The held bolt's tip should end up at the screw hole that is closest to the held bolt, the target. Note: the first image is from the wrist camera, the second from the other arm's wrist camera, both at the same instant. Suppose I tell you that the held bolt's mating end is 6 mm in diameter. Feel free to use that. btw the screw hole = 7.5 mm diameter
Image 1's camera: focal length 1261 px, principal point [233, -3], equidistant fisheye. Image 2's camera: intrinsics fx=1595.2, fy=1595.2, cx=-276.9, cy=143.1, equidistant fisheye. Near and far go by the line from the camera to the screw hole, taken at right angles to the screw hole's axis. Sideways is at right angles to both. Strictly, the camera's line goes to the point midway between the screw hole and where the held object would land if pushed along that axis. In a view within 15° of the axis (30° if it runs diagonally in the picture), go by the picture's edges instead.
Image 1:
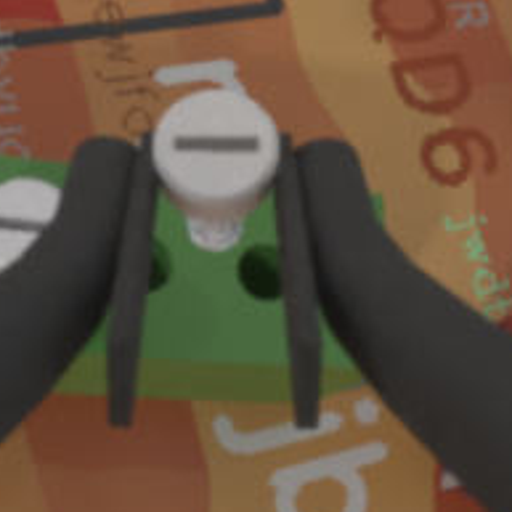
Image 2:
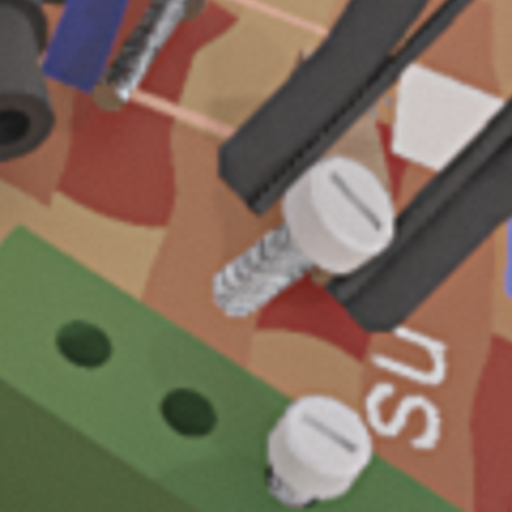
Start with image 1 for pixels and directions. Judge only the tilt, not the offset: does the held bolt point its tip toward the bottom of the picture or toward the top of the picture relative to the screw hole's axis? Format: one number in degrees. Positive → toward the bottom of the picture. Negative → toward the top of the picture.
1.0
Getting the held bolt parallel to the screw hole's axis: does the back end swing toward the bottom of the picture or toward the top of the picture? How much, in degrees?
1.0° down
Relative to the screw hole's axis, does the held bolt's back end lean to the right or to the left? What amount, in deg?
18.0° left
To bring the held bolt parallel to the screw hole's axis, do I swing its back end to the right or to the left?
Right
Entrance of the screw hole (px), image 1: [142, 263]
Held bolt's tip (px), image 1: [215, 225]
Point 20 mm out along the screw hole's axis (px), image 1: [191, 214]
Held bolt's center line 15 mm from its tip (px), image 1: [215, 175]
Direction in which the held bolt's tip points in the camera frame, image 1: [-0.02, 0.49, 0.87]
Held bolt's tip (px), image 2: [231, 294]
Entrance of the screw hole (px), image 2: [188, 413]
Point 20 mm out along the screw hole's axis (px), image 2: [247, 311]
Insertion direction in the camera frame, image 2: [-0.13, 0.70, 0.71]
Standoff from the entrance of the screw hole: 19.9 mm
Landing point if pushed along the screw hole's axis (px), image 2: [174, 396]
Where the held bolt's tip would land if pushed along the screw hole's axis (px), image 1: [164, 272]
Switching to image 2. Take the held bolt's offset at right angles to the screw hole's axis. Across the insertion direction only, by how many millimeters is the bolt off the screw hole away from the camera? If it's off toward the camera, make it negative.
+1.2 mm
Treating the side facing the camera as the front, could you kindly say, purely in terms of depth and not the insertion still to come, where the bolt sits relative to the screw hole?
Behind it
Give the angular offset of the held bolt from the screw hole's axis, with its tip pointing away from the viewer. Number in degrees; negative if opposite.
2.7
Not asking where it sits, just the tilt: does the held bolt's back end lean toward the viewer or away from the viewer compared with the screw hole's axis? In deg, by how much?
2.7° toward
